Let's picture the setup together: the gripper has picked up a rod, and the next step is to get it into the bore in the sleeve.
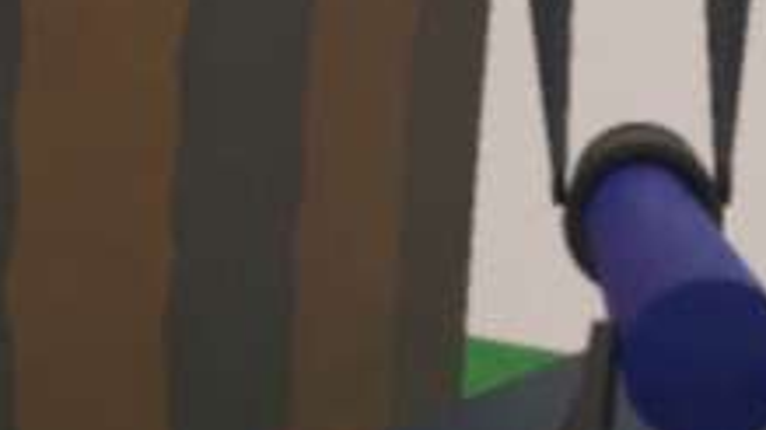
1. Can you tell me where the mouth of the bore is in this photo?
(643, 221)

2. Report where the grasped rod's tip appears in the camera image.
(641, 220)

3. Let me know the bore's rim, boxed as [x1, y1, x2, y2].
[582, 161, 703, 280]

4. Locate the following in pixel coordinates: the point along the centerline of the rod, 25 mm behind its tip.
(654, 246)

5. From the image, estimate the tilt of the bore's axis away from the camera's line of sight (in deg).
8

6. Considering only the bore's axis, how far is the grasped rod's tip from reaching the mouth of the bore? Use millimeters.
Hard to tell when looking along the axis: about 0 to 18 mm. A side view would settle it.

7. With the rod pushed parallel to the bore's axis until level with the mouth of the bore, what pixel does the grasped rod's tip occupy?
(641, 217)

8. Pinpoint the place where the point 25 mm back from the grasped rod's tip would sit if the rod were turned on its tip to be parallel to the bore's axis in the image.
(644, 242)

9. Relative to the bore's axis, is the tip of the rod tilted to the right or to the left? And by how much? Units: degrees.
3 deg left

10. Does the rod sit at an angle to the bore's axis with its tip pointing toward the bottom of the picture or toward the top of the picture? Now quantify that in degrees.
1 deg up

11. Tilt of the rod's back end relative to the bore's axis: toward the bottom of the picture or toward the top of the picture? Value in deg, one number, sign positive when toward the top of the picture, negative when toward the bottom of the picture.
-1

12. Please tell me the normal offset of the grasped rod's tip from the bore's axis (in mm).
0.8
